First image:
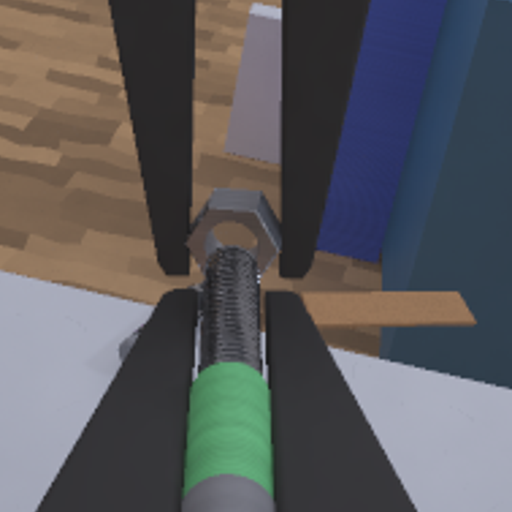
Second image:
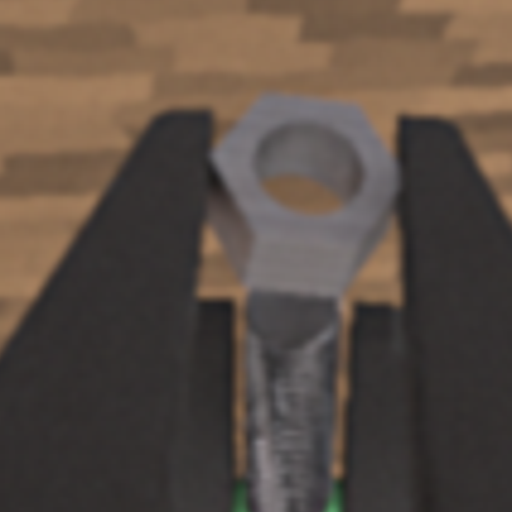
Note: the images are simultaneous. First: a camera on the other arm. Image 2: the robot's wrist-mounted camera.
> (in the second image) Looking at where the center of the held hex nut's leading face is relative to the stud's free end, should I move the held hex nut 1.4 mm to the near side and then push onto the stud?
Not yet. Tilt the held hex nut's back end 8° left, pivoting on its leading end. Then make that move, and push it straight on.
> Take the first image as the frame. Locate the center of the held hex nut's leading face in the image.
(231, 247)
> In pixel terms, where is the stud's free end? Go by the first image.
(231, 268)
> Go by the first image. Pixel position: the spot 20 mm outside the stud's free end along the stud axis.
(232, 205)
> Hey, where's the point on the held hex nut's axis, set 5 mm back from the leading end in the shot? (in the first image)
(236, 231)
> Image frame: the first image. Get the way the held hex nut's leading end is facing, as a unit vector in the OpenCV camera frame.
[-0.15, 0.25, -0.96]
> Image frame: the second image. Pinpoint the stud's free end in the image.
(293, 303)
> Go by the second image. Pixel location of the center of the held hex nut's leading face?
(294, 220)
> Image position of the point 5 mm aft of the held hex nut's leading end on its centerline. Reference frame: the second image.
(305, 181)
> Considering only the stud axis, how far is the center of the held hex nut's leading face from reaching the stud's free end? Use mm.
8.9 mm
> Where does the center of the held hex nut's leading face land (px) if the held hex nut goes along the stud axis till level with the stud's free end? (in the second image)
(292, 288)
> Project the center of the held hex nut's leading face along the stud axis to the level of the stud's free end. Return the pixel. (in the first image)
(230, 277)
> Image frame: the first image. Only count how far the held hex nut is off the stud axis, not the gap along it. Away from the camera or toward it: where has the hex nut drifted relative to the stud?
Away from it
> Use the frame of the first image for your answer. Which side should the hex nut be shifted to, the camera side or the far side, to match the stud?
The camera side, 1.4 mm.
